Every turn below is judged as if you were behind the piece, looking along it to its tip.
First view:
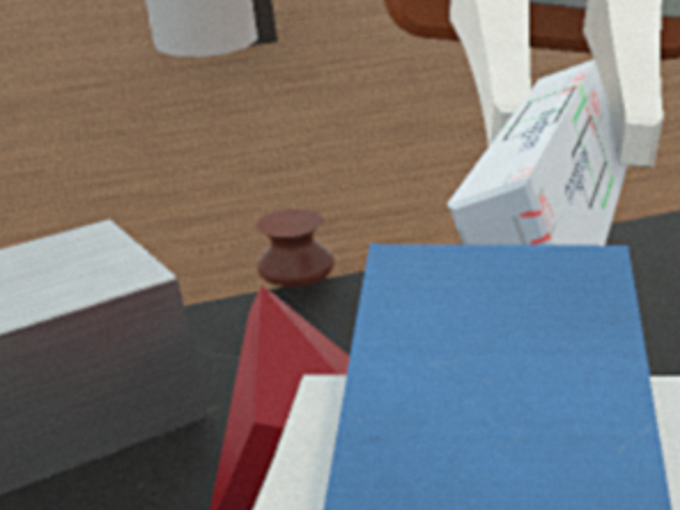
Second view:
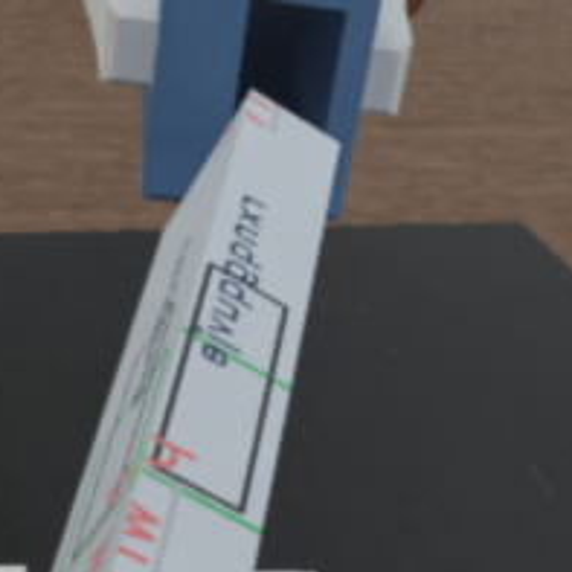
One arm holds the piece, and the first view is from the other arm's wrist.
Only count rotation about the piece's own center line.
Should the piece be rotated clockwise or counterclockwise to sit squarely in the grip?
Counterclockwise
